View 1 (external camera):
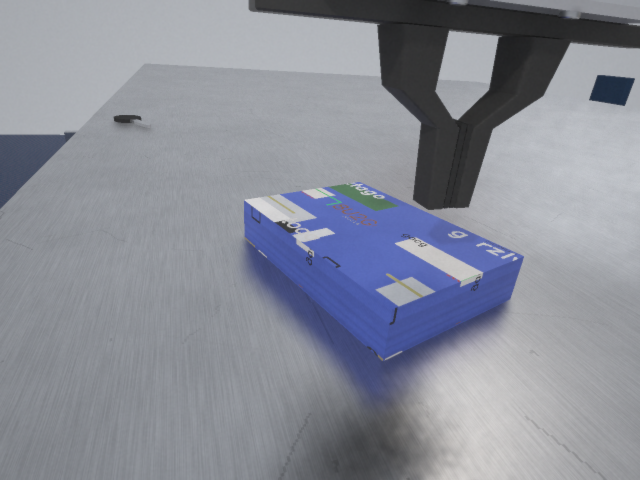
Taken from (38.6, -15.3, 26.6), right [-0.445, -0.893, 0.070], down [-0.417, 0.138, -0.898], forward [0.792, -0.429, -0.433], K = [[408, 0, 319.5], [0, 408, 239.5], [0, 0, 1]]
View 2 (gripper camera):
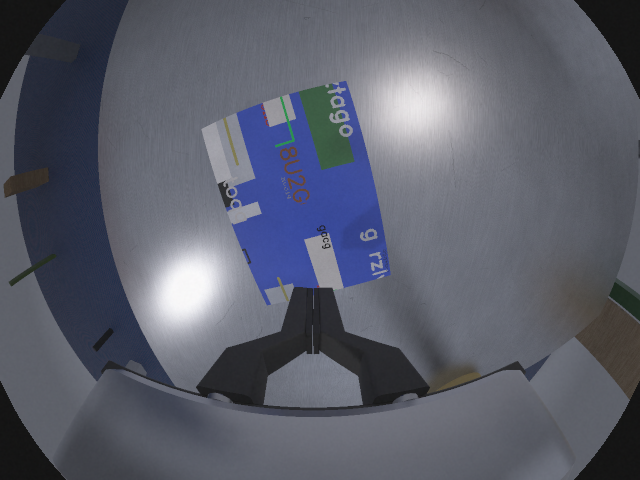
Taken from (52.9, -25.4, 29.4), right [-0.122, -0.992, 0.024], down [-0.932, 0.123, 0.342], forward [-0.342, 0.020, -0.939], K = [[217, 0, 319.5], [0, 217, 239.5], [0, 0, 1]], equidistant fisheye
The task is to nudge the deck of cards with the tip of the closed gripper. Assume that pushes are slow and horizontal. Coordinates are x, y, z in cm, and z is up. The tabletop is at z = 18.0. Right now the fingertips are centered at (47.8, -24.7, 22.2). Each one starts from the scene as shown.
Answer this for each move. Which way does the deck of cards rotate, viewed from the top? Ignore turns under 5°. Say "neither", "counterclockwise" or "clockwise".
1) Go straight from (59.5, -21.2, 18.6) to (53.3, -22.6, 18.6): counterclockwise
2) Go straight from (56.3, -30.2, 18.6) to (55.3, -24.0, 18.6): counterclockwise
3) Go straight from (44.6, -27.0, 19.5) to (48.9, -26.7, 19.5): counterclockwise
